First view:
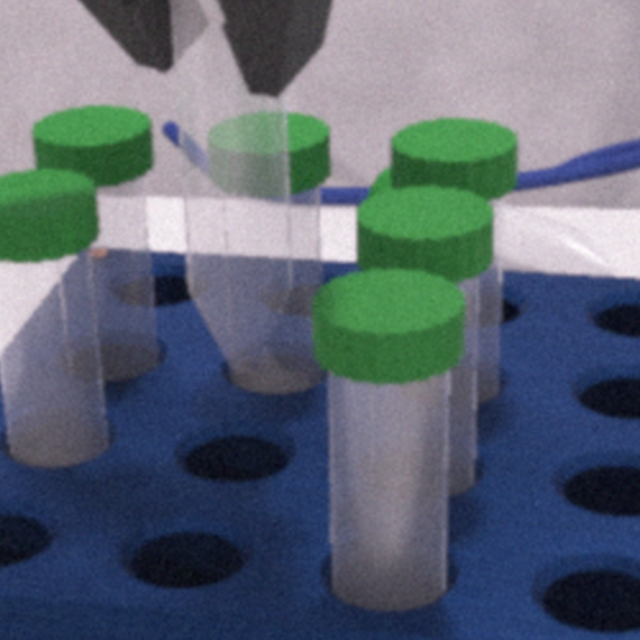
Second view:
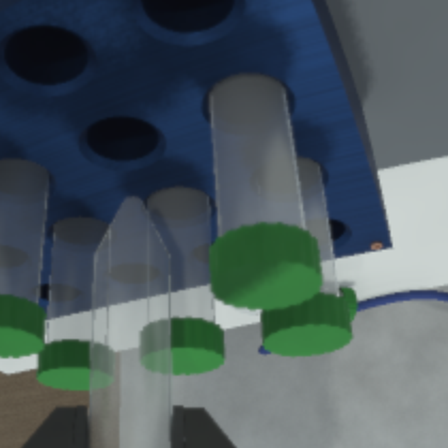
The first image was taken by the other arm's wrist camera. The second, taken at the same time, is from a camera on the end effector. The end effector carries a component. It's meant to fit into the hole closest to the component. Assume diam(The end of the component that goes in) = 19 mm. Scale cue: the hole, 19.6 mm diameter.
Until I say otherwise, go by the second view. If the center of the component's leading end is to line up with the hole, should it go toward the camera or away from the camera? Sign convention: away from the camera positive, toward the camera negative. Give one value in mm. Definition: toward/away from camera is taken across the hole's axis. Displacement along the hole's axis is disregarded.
-6.7

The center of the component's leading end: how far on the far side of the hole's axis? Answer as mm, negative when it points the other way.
6.7
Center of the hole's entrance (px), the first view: (235, 451)
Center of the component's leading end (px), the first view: (244, 368)
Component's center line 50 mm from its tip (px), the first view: (232, 112)
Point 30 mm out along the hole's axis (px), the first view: (228, 307)
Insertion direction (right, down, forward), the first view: [0.05, 0.85, 0.52]
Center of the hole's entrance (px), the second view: (122, 145)
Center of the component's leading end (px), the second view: (132, 201)
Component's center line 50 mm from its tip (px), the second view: (130, 383)
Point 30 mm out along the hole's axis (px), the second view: (119, 241)
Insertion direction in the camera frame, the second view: [0.00, -0.95, 0.32]
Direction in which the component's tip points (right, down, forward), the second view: [0.00, -0.95, 0.32]
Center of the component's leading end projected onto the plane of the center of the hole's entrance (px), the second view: (133, 160)
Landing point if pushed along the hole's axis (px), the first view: (247, 432)
